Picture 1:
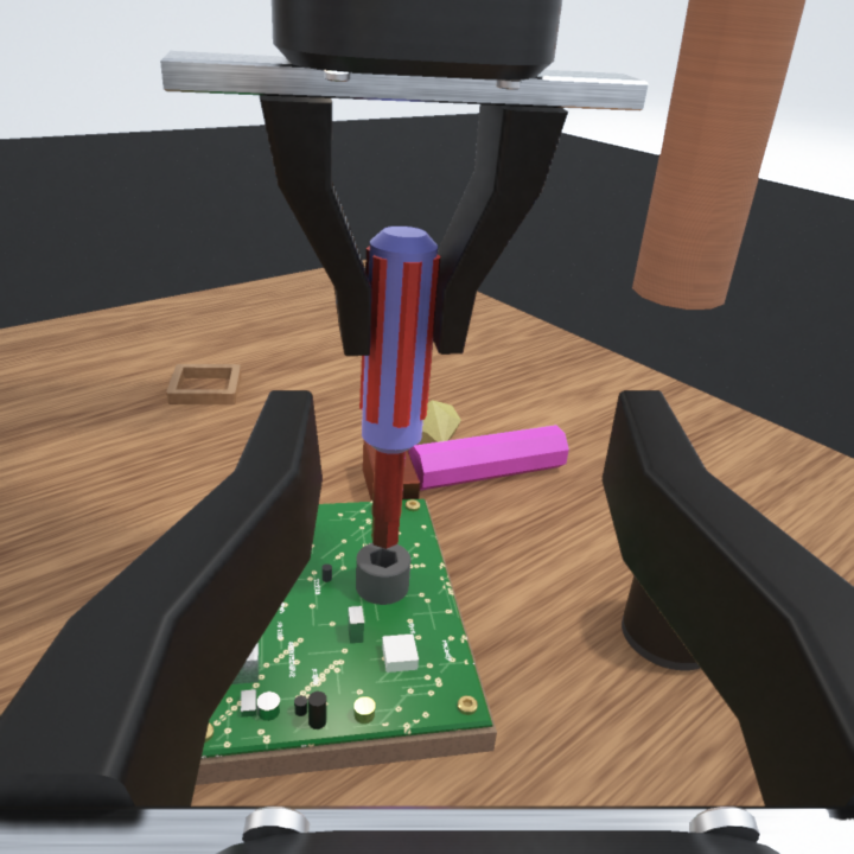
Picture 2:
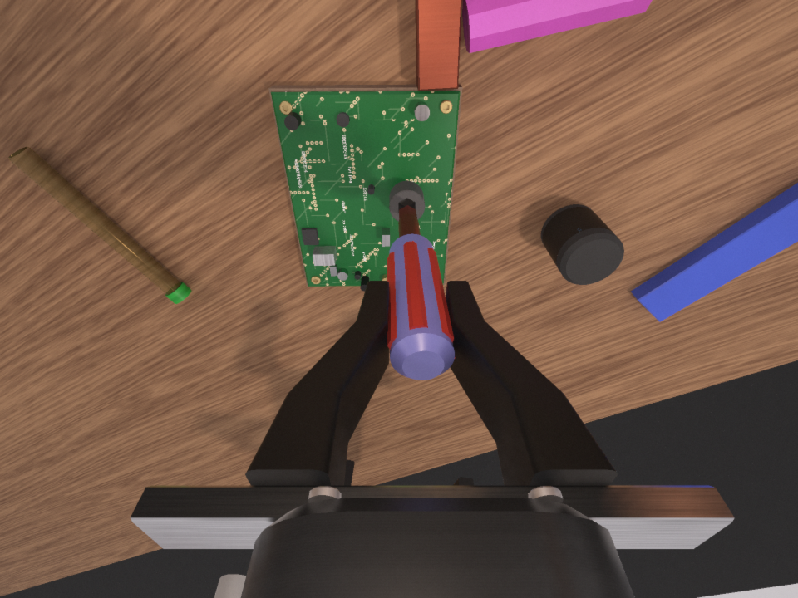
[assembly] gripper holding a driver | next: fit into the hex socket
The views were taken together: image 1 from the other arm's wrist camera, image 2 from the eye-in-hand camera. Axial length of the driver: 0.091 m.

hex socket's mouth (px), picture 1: [383, 557]
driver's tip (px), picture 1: [384, 541]
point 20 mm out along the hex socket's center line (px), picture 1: [386, 503]
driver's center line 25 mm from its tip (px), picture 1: [389, 468]
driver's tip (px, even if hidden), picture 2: [407, 213]
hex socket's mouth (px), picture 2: [407, 207]
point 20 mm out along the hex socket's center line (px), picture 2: [408, 228]
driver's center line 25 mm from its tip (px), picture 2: [410, 240]
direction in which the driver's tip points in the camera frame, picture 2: [-0.02, -0.59, 0.80]
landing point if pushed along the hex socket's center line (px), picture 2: [407, 207]
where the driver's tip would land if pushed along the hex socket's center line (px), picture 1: [383, 557]
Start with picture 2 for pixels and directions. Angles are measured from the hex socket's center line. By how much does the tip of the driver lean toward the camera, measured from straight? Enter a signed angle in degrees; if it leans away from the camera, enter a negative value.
-2°
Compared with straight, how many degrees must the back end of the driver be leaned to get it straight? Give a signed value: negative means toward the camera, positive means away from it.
+2°
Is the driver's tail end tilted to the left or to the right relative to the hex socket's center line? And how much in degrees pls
1° right
